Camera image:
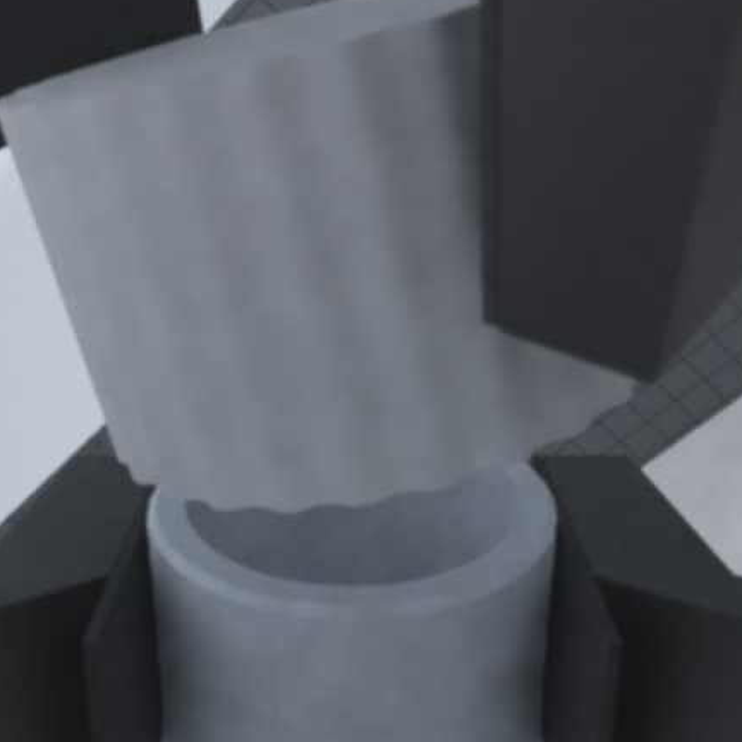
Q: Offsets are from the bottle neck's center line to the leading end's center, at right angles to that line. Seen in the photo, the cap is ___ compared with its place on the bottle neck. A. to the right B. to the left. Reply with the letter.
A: A
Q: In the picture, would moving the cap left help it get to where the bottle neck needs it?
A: Yes
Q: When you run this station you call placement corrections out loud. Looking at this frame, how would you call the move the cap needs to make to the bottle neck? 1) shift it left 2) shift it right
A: 1
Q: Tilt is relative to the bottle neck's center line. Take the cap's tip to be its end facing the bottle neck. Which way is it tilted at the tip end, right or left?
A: right
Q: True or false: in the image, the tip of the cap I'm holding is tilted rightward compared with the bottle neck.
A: True
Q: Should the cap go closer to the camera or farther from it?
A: Farther
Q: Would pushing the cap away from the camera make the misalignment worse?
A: No
